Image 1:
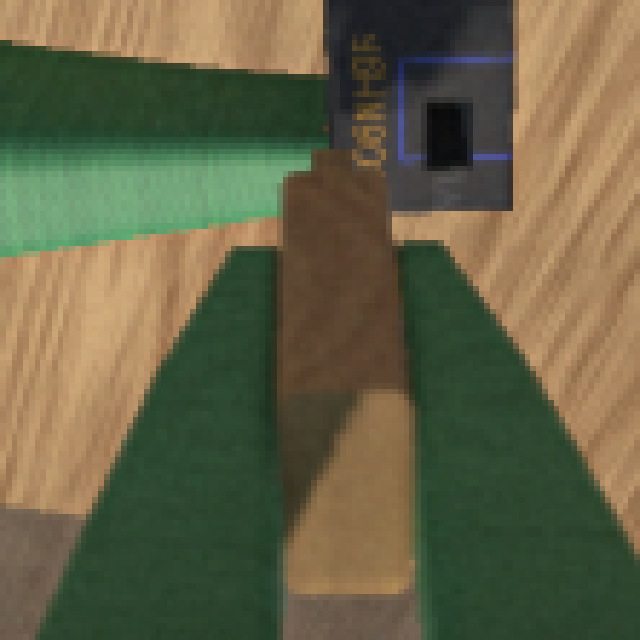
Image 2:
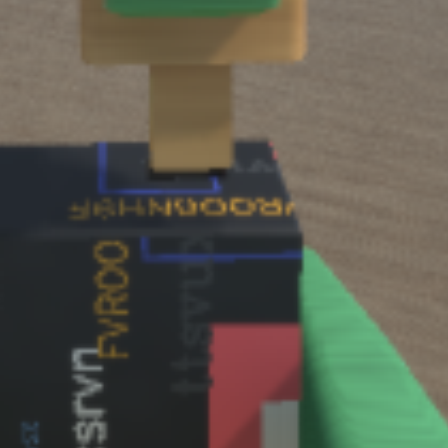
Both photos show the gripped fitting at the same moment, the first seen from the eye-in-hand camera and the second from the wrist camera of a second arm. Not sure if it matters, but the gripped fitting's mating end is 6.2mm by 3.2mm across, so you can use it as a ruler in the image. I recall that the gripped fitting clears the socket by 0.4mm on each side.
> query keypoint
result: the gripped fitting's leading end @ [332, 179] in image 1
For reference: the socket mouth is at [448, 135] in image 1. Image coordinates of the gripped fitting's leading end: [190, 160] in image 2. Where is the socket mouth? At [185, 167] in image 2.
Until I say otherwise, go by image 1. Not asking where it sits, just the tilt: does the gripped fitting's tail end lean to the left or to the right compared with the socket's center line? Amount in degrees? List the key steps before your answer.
Tip at [332, 179]
30 mm back along its center line: [346, 495]
If it were straight, that would be at [346, 495]
The difference has a component of 0.0 px to the left
At about 16.42 px/mm, that's 0.0 / 16.42 = 0.0 mm
Its tail end leans asin(0.0 / 30) = 0° that way
Answer: 0 degrees
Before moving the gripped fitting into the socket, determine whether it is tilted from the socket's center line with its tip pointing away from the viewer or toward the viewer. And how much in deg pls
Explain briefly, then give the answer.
Tip at [332, 179]
30 mm back along its center line: [346, 495]
If it were straight, that would be at [346, 495]
The difference has a component of 0.0 px toward the viewer
At about 12.15 px/mm, that's 0.0 / 12.15 = 0.0 mm
Its tail end leans asin(0.0 / 30) = 0° that way
Answer: 0 degrees
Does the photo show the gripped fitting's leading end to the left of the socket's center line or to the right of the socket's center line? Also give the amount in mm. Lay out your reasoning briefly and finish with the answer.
Tip at [332, 179], socket at [448, 135]
Gap along the axis ≈ 5.9 mm
Pushed straight in, it lands at [330, 135]
Its miss has a component of 116.7 px to the left
Scale that way ≈ 11.67 px/mm
Offset = 116.7 / 11.67 = 10.0 mm
Answer: Left, 10.0 mm
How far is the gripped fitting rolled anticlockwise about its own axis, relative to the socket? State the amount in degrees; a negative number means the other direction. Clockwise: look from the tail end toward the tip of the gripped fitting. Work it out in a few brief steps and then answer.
Across its tip, its midline runs from [313, 179] to [352, 178]
Matched to the socket, that would run from [313, 179] to [352, 178]
So it's rolled about 0°
Answer: 0
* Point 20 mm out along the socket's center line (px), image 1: [478, 305]
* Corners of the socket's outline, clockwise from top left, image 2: [146, 157], [222, 156], [227, 178], [147, 179]
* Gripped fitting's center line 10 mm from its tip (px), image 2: [189, 39]
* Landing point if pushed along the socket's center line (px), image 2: [190, 228]
